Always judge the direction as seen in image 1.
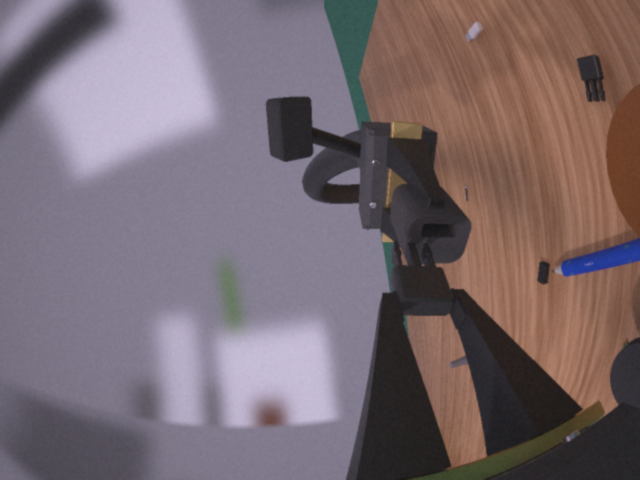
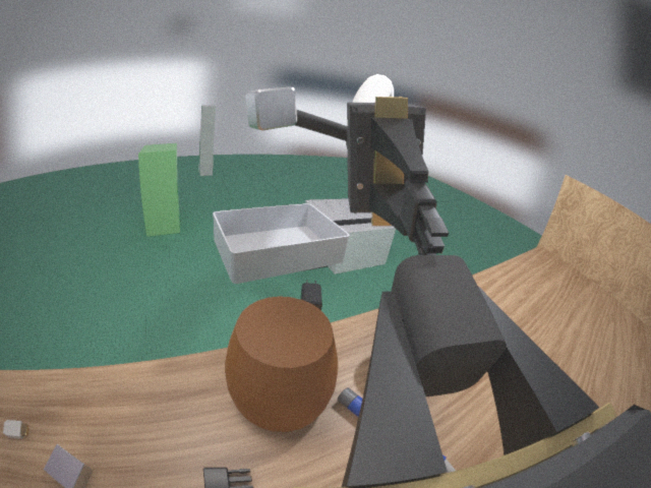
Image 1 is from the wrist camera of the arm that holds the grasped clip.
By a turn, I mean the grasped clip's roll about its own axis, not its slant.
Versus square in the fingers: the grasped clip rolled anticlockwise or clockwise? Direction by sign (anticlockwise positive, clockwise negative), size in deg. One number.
0
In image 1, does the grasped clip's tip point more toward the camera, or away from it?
Away
